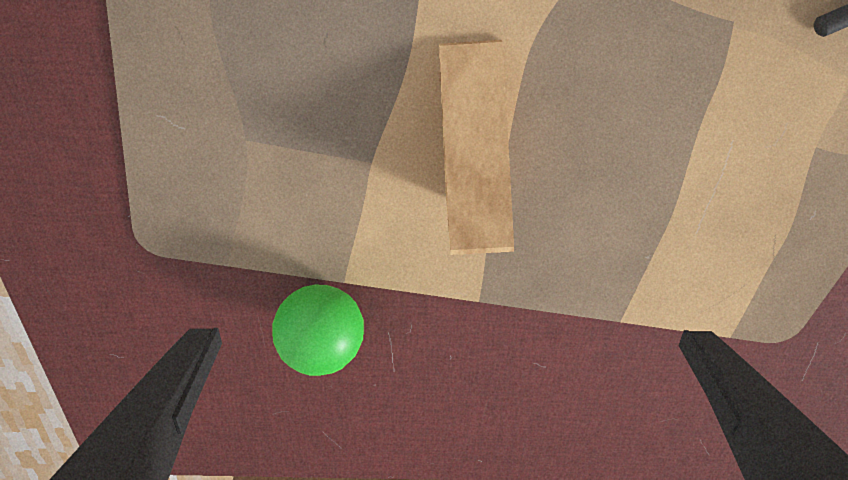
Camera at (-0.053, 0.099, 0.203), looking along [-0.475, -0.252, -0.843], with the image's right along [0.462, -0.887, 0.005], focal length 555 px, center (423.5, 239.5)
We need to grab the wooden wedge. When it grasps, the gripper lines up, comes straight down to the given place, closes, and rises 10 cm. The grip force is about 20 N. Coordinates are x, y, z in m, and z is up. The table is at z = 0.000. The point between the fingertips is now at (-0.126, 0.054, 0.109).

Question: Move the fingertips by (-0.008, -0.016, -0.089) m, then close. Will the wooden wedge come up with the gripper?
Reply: Yes
